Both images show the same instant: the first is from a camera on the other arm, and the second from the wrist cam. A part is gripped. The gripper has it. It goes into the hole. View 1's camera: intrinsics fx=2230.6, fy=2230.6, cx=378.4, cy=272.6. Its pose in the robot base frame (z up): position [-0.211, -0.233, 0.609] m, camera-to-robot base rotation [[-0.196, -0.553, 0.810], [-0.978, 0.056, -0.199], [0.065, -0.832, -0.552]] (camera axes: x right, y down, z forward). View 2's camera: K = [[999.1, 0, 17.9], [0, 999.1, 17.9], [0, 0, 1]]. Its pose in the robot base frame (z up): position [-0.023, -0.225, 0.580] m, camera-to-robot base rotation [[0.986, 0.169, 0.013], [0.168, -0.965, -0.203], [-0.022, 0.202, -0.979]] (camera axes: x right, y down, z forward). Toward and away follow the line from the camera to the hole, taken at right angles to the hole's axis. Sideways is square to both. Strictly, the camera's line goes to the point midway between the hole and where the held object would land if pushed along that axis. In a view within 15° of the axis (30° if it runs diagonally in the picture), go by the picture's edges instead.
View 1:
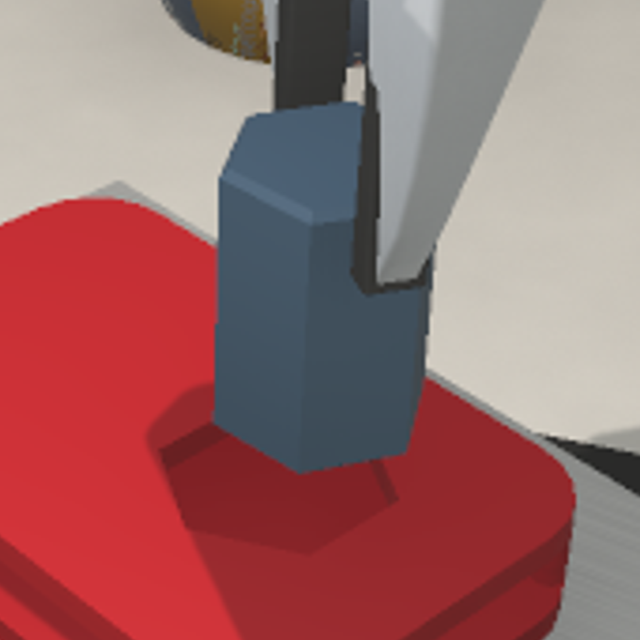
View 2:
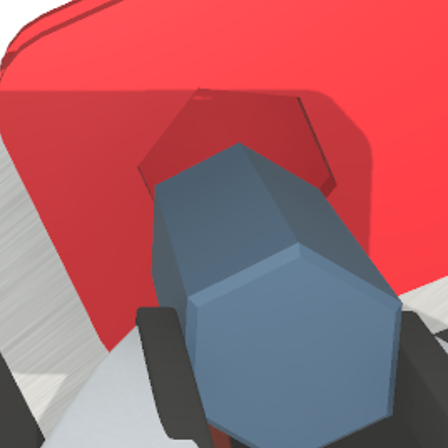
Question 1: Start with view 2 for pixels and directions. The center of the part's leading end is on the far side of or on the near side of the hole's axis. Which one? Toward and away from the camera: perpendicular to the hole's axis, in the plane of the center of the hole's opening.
far side

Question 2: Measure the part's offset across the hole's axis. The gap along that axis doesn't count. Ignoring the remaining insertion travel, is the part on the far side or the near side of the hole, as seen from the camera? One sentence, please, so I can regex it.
It is on the far side.

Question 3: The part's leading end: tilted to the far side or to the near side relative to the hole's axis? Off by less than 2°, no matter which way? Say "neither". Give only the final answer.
neither

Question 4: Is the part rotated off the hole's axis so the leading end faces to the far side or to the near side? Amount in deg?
far side, 1°
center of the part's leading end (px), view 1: (319, 411)
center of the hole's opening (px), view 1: (278, 474)
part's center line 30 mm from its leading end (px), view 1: (330, 219)
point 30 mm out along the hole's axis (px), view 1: (287, 289)
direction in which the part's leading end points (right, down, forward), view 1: [-0.06, 0.83, 0.56]
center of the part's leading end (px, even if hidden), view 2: (232, 228)
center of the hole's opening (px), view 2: (237, 175)
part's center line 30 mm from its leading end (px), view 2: (275, 322)
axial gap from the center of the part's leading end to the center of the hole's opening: 11.8 mm
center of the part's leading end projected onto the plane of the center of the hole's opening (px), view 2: (219, 200)
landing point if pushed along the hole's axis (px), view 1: (315, 481)

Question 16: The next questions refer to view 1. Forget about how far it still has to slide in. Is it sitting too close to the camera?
Yes

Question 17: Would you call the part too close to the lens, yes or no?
Yes

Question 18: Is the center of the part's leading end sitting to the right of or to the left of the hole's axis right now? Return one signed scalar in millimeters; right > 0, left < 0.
+5.1
